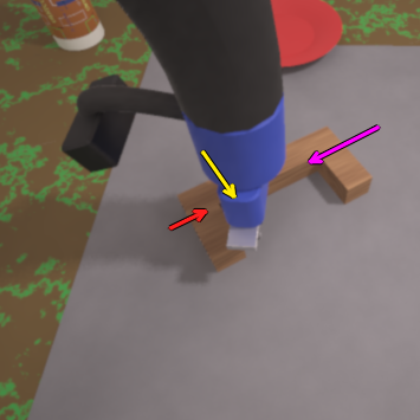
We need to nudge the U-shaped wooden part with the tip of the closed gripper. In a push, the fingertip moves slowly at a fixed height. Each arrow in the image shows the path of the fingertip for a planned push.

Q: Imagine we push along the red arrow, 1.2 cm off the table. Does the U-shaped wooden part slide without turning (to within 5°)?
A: Yes.
